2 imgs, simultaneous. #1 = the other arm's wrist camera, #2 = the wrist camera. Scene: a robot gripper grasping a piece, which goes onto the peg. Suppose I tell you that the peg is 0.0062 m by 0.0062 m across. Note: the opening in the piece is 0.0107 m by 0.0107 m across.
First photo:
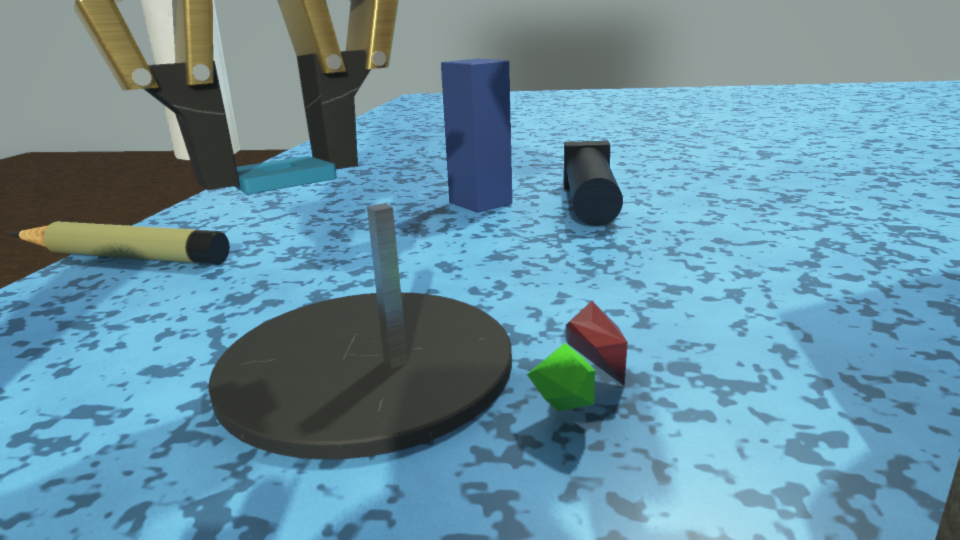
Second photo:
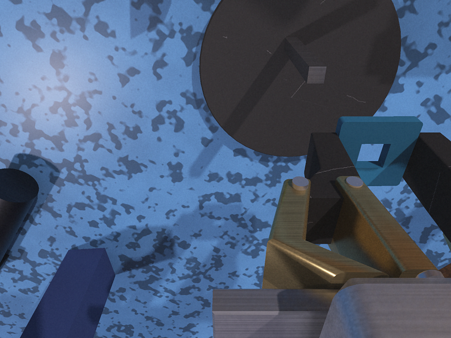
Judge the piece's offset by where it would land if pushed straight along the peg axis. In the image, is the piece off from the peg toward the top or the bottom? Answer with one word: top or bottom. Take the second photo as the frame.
bottom
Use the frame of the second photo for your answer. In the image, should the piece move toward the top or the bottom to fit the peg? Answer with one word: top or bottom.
top
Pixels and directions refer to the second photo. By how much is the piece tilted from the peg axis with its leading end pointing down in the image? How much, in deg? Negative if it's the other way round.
-4
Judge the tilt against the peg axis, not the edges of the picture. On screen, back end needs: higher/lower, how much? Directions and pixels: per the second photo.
Higher, 4°
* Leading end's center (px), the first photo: [281, 180]
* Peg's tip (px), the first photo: [379, 206]
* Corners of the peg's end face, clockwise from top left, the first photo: [366, 206], [384, 202], [392, 207], [374, 210]
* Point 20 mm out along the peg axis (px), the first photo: [373, 142]
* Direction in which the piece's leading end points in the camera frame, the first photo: [0.08, 0.94, 0.33]
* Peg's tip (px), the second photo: [316, 75]
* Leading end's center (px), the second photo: [368, 149]
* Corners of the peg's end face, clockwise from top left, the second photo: [309, 66], [326, 66], [323, 83], [306, 83]
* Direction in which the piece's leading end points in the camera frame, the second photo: [-0.01, -0.58, 0.81]
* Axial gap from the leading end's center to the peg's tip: 6.9 mm
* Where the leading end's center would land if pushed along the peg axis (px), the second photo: [361, 141]
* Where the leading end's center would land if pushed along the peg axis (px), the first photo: [284, 201]
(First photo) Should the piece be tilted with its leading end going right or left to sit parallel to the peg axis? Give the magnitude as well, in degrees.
Left, 1°
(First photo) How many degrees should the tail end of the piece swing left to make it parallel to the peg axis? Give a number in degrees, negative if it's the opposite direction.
-1
